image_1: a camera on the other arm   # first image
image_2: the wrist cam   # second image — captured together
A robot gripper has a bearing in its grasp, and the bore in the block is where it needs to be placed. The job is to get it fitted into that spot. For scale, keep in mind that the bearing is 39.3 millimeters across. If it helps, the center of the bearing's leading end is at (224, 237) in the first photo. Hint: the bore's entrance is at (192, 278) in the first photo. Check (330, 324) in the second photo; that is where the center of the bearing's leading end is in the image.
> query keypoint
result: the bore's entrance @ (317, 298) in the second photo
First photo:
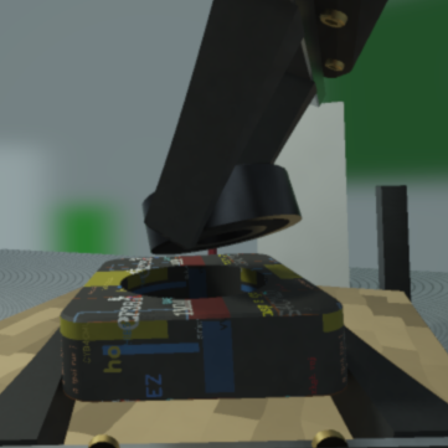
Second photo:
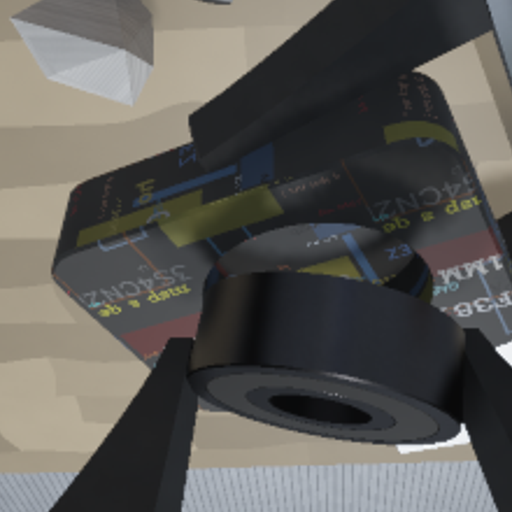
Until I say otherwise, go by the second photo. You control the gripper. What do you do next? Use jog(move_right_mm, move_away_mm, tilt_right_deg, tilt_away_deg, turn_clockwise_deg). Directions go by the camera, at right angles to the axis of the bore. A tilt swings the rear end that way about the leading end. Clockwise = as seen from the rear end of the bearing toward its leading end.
jog(-1.8, 9.7, 12, -14, 0)

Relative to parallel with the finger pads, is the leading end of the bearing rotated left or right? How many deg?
12 degrees right
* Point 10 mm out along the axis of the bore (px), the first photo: (190, 241)
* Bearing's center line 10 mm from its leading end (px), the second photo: (322, 391)
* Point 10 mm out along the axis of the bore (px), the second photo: (321, 350)
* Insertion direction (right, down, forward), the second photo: [0.00, -0.66, 0.75]
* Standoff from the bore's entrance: 11.5 mm
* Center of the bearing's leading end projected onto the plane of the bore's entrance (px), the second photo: (325, 262)
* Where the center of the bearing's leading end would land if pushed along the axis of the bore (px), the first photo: (227, 281)

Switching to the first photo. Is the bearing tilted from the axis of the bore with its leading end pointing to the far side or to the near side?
Near side

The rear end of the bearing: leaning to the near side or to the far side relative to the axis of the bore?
Far side
